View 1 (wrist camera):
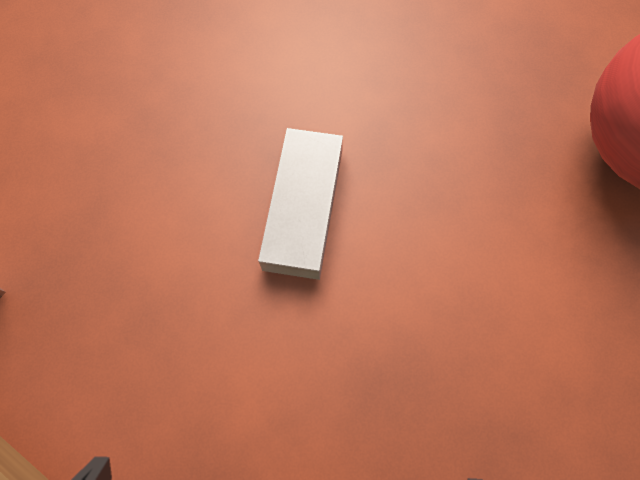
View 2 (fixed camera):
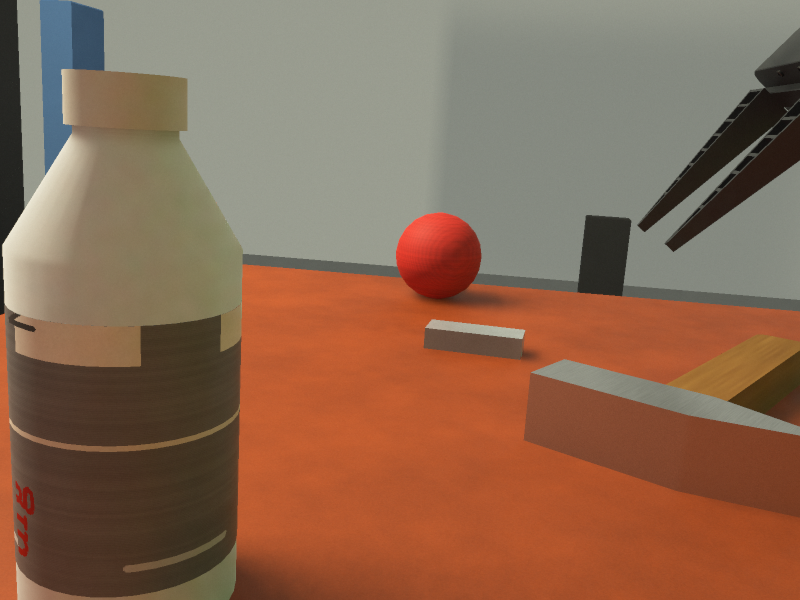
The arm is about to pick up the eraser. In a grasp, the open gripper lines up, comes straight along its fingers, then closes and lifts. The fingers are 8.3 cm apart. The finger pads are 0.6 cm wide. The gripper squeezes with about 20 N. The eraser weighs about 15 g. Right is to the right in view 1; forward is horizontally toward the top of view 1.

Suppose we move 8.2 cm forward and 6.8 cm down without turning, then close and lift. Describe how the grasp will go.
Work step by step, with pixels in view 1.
Open fingertips: (200, 239) and (408, 248)
Their height above the table: 0.9 cm
Way in: clear.
The fingers overlap it by 0.8 cm from their tips.
Width at the pads: 2.3 cm
Once gripped, the pads press on it head-on.
Weight: about 15 g
Center of mass: (303, 202)
The pads can hold that.
Answer: It's held firmly, and lifts cleanly.

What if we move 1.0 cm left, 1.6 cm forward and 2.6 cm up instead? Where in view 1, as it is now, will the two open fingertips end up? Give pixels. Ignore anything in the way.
(25, 388) and (438, 411)

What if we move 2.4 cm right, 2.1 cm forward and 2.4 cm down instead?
(235, 386) and (526, 402)
